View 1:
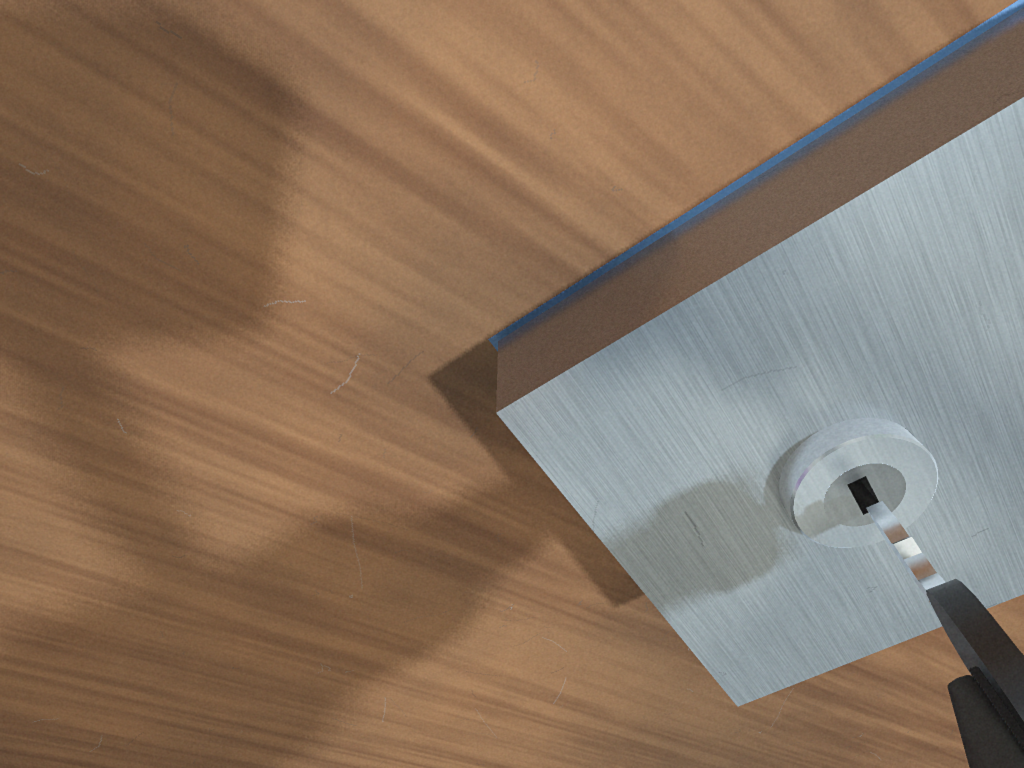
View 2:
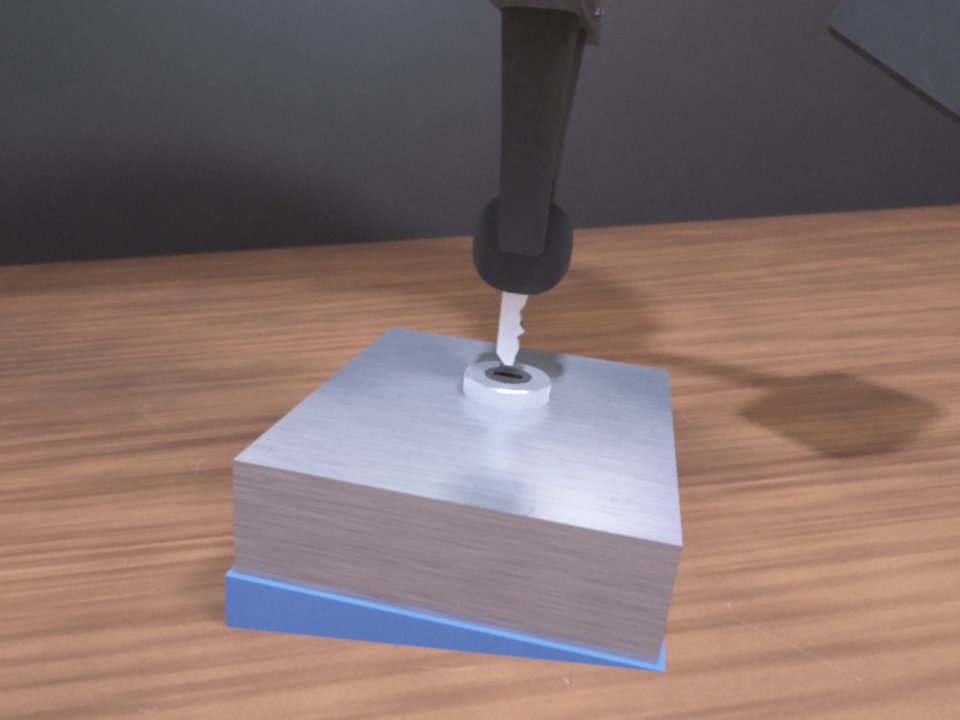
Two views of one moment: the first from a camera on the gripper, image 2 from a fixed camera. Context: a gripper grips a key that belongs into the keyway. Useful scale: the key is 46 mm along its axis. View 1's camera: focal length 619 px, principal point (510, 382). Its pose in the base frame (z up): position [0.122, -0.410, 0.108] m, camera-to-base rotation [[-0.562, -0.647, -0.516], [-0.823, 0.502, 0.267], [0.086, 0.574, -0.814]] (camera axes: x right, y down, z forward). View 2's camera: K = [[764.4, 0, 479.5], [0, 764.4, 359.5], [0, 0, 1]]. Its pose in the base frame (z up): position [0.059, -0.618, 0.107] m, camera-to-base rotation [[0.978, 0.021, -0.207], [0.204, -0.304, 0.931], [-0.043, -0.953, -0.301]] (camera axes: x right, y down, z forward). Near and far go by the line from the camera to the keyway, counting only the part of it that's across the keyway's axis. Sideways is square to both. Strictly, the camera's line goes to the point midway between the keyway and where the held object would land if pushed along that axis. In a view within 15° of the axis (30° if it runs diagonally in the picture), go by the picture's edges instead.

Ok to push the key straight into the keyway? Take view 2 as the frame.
Yes. It's lined up and straight, so slide it straight in.
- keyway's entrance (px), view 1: (864, 495)
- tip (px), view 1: (876, 508)
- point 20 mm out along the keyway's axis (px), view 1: (938, 588)
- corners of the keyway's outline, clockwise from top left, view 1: (846, 484), (865, 475), (881, 506), (863, 514)
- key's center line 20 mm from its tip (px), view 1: (950, 610)
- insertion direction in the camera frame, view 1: [-0.01, -0.48, 0.88]
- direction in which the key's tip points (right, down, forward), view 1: [0.02, -0.50, 0.87]
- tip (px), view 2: (509, 363)
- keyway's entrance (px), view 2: (508, 375)
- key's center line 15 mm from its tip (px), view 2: (515, 310)
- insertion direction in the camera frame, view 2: [-0.10, 0.94, 0.33]
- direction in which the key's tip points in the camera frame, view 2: [-0.09, 0.95, 0.30]
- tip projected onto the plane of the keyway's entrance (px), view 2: (507, 375)
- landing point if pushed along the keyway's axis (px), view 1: (865, 495)
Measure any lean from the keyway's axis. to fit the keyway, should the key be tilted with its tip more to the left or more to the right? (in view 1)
left
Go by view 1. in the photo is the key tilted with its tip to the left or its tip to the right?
right
